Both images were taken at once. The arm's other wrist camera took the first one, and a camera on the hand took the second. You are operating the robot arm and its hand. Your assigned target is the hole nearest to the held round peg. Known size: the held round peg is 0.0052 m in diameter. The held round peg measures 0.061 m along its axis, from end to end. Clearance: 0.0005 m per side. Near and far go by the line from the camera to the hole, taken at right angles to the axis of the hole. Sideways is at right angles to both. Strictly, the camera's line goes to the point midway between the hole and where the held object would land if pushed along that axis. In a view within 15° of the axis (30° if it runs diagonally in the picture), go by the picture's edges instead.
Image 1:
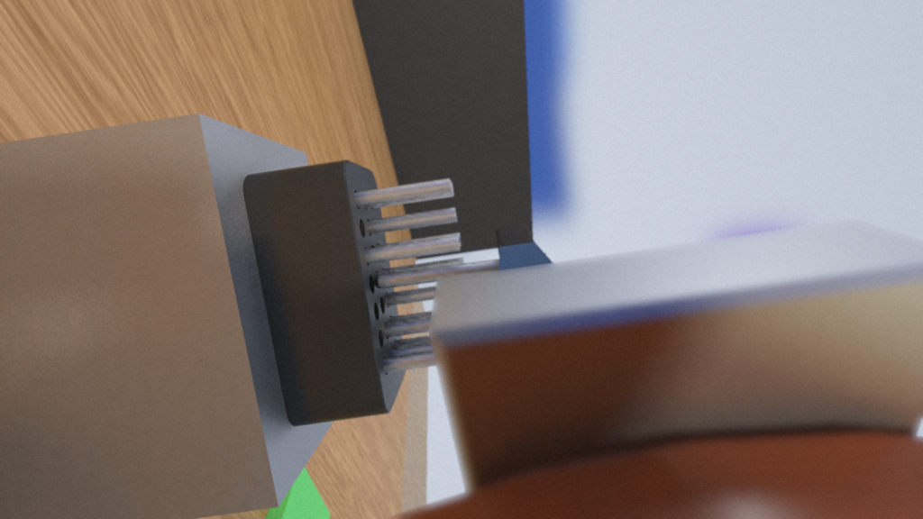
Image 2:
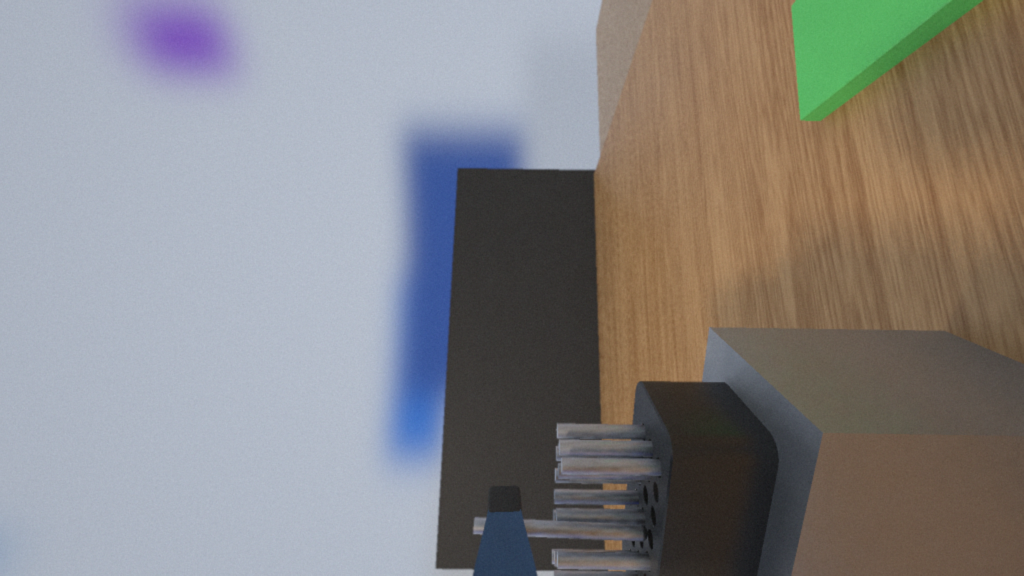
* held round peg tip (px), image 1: (374, 282)
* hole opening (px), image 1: (371, 284)
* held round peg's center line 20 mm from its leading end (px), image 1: (430, 275)
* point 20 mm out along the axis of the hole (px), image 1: (429, 275)
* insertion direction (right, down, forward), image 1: [-0.99, 0.14, 0.01]
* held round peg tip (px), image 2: (647, 533)
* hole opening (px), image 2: (650, 539)
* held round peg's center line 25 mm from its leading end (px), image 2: (576, 530)
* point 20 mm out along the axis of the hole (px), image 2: (592, 538)
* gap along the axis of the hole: 0.2 mm
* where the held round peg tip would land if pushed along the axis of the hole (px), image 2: (648, 533)
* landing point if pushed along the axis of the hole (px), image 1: (373, 282)
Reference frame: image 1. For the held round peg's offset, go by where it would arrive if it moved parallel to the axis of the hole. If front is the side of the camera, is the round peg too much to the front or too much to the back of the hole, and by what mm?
Too much to the back, 2.6 mm.
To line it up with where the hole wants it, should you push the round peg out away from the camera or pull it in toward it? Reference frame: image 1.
Pull in
